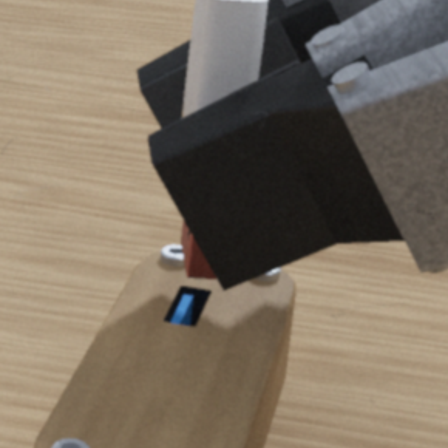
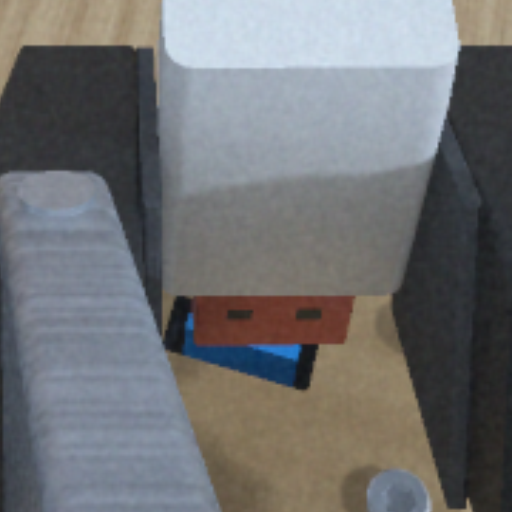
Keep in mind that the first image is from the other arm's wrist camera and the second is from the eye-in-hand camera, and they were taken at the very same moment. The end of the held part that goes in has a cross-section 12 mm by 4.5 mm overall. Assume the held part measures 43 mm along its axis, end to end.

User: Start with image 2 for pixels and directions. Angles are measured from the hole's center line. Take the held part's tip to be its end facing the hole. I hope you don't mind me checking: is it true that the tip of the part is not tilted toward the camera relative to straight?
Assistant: Yes
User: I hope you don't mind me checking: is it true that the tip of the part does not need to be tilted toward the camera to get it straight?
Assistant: No
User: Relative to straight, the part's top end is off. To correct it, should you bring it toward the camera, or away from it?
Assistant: away
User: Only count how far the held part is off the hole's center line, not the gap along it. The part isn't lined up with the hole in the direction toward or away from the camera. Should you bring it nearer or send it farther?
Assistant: Farther
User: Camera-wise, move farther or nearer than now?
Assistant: Farther
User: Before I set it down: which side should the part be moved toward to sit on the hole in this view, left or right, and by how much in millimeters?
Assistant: Left, 1.9 millimeters
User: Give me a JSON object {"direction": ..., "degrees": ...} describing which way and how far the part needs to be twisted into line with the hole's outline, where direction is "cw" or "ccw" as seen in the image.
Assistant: {"direction": "cw", "degrees": 17}
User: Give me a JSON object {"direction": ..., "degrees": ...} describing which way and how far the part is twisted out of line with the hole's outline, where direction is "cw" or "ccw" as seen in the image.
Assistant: {"direction": "ccw", "degrees": 17}
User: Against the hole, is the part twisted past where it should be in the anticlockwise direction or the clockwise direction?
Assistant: anticlockwise
